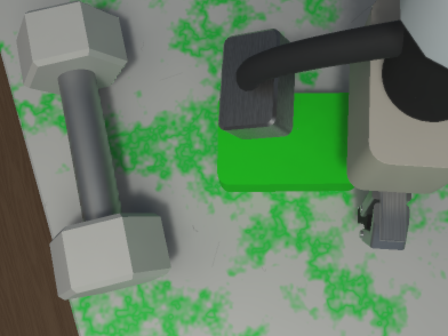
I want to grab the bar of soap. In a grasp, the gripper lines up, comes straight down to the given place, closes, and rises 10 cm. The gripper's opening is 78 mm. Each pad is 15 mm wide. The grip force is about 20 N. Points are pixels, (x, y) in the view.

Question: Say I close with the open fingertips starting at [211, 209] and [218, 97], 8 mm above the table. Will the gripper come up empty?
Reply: Yes.
